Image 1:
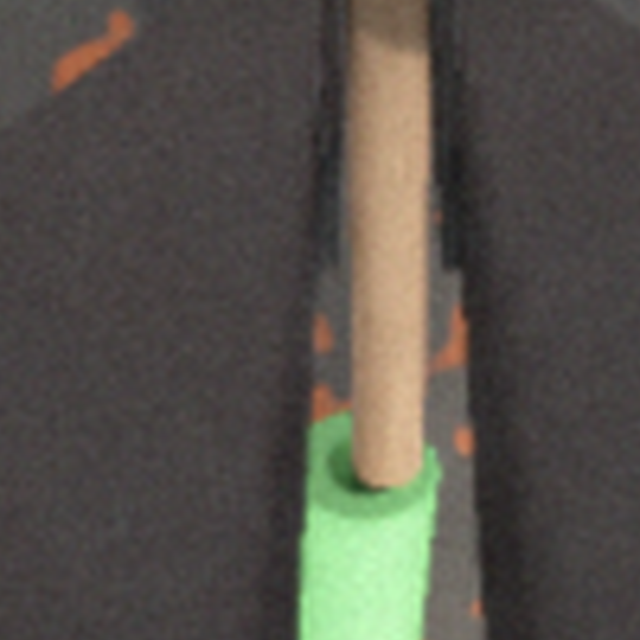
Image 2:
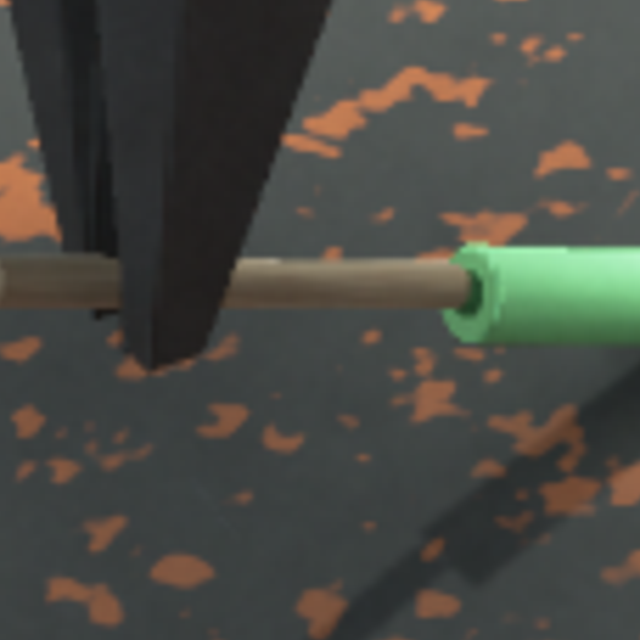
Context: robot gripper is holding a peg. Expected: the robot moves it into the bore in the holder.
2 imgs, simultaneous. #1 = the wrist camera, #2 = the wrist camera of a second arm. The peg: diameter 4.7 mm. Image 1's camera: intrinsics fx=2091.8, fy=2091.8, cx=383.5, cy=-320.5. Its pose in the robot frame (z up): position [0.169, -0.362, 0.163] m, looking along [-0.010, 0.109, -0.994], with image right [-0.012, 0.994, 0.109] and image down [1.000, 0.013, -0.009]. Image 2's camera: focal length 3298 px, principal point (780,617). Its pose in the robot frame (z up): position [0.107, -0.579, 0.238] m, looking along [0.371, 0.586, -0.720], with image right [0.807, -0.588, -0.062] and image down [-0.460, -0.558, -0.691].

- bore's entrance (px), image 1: (364,464)
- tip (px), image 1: (387,461)
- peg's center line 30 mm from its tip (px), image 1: (388,131)
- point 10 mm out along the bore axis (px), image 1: (373,359)
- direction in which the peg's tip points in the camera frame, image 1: [0.00, 0.85, 0.52]
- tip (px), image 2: (457,286)
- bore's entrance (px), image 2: (467,294)
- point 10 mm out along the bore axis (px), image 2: (387,292)
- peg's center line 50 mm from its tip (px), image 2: (41,282)
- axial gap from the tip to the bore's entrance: 0.3 mm
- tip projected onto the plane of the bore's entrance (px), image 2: (459,286)
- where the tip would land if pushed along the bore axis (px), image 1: (387,464)
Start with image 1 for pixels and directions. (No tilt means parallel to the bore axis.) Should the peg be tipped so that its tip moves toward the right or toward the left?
Its tip should move toward the left.
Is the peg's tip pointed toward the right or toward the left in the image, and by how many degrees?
Toward the right, 4°
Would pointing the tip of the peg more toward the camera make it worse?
No
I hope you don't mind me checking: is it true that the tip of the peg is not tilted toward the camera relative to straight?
Yes
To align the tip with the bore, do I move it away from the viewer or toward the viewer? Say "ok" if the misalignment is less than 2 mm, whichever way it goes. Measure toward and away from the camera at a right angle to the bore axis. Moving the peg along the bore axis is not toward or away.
ok
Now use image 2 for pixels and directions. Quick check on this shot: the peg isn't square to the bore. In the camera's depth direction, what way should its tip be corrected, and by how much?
Toward the camera, 4°
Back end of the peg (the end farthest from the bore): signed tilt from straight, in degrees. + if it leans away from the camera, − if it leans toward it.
-4°
